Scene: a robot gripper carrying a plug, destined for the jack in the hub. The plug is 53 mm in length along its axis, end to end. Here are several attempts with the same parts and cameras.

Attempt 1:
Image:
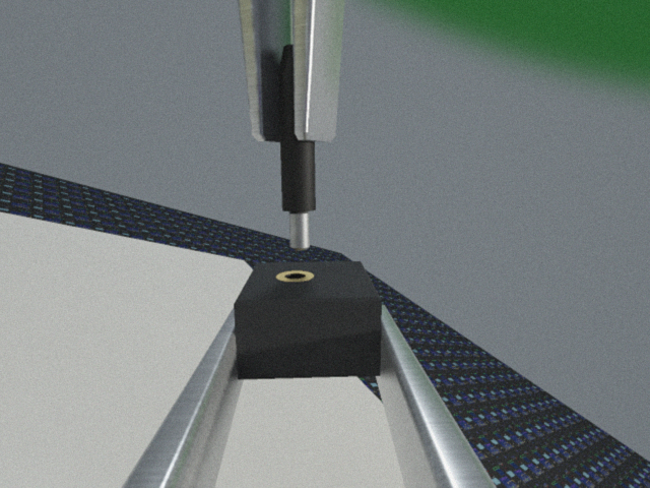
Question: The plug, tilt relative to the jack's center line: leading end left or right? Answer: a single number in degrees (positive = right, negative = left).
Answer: 0.0
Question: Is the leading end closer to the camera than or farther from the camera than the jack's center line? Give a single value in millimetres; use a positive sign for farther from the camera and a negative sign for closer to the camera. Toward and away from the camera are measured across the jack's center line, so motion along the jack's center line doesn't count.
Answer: +3
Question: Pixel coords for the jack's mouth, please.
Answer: (295, 276)

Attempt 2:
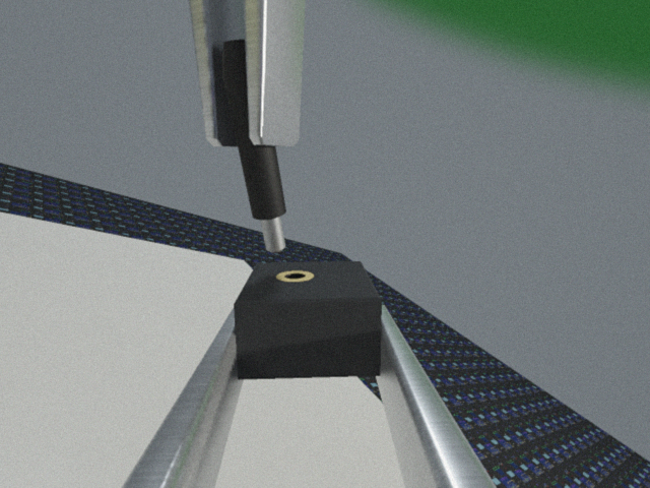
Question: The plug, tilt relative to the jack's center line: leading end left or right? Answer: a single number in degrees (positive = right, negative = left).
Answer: +7.5
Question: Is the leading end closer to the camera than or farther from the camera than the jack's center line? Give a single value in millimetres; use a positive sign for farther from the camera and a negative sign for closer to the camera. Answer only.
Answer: +4
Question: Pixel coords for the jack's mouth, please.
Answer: (295, 276)

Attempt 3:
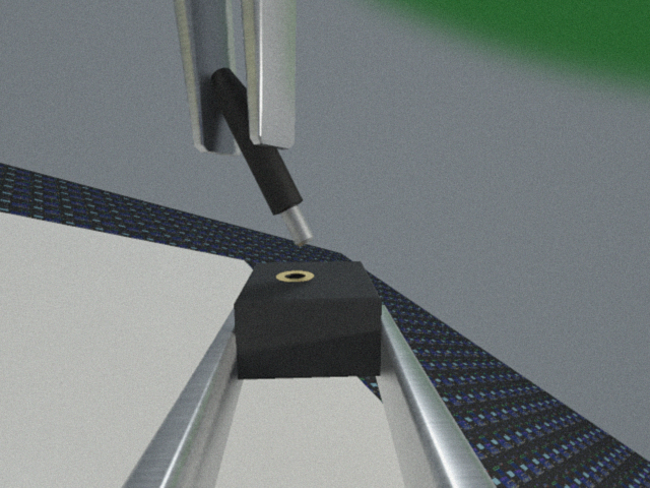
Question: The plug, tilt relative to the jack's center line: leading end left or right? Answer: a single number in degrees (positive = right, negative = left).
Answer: +25.4
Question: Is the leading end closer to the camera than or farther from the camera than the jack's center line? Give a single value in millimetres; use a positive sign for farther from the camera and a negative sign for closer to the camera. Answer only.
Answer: +1
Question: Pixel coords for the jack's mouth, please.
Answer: (295, 276)

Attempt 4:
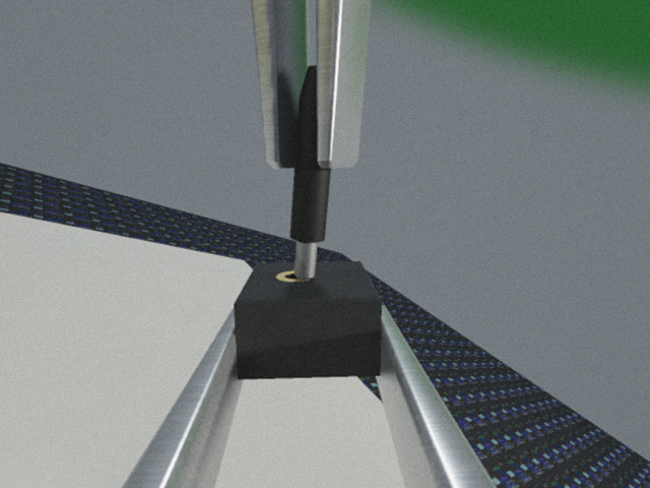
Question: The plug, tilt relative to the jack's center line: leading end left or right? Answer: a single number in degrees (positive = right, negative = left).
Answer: -5.3
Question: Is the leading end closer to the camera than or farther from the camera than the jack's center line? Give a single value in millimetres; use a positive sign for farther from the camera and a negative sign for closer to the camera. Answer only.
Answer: -3
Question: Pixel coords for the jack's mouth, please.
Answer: (295, 276)
